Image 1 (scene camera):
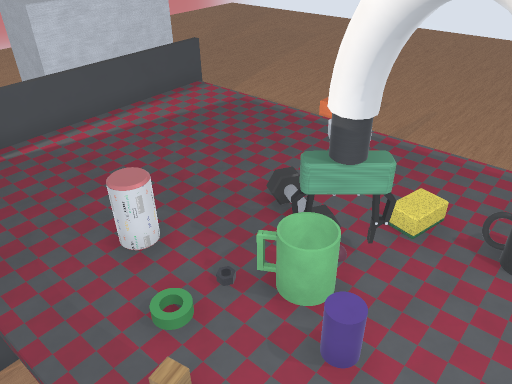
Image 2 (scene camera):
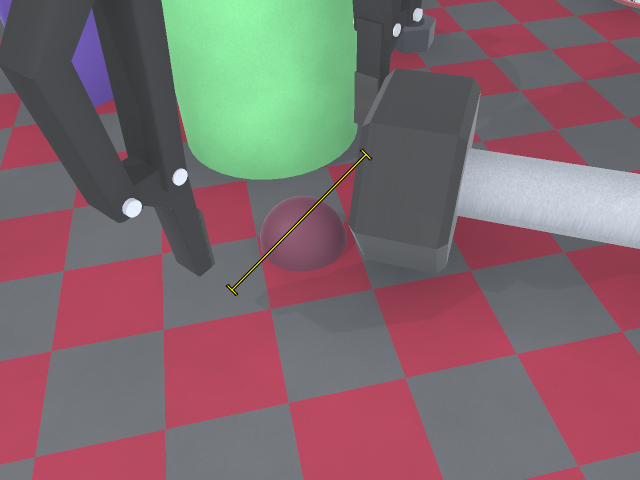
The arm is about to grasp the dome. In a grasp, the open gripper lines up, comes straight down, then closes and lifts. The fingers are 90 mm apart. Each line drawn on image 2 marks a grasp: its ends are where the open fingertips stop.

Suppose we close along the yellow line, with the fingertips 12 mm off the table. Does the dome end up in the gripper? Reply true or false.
false
